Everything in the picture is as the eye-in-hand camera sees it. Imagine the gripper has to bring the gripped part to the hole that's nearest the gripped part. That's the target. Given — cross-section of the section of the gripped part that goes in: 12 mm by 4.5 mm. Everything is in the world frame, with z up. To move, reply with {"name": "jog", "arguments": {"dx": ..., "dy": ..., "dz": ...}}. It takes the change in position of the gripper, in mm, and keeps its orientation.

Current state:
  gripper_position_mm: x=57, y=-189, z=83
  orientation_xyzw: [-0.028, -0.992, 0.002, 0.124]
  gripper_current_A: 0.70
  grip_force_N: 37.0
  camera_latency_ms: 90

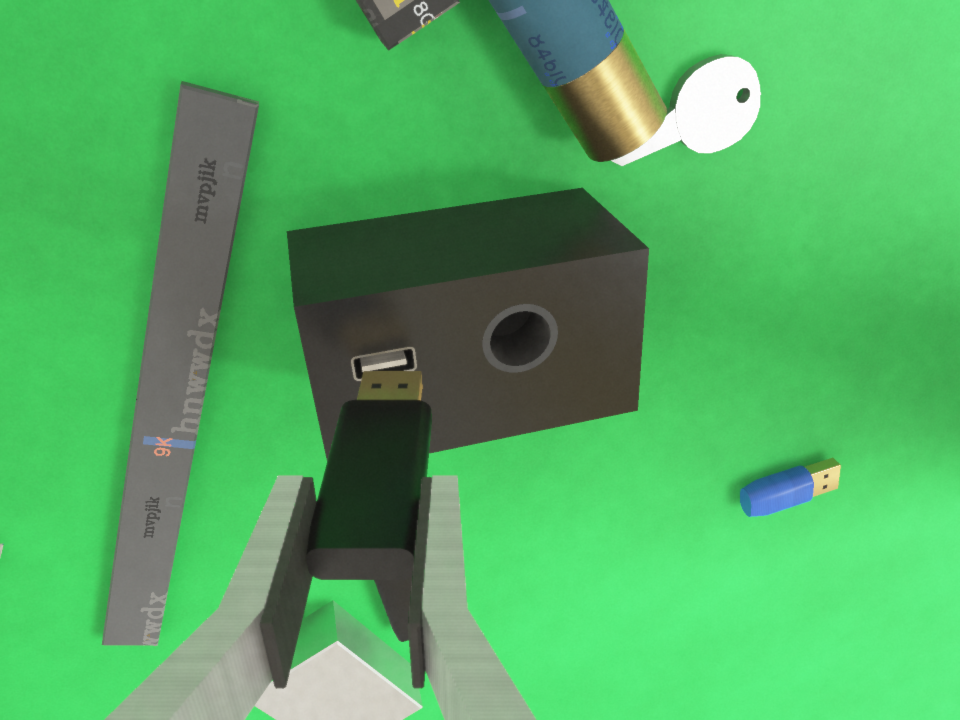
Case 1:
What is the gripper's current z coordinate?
83 mm
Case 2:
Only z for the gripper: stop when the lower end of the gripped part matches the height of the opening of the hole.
{"name": "jog", "arguments": {"dx": 0, "dy": 0, "dz": -6}}
